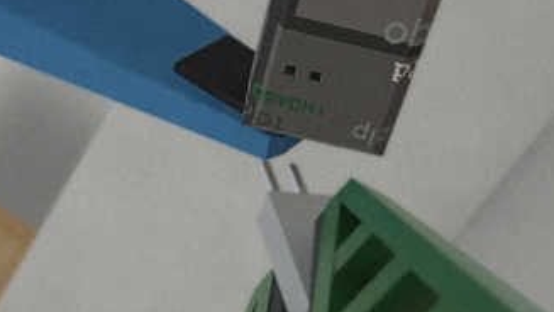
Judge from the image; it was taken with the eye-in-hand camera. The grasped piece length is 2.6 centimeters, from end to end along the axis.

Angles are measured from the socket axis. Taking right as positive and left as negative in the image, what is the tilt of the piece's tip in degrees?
-19°
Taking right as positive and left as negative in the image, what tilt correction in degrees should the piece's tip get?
19°
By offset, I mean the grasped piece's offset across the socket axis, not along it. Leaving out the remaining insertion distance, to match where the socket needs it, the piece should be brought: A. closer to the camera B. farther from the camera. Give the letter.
A
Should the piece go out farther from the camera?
No
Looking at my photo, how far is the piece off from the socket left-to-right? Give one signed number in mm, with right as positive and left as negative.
-2 mm
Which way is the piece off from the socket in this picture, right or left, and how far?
Left, 2 mm
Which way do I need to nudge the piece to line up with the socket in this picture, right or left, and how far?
Right, 2 mm
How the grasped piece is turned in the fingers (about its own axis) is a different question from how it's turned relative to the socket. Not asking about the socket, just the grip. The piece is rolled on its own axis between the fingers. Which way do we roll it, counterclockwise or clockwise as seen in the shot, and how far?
Clockwise, 13°
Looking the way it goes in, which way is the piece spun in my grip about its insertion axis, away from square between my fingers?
Counterclockwise
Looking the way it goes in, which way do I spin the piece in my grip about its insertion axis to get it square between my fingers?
Clockwise
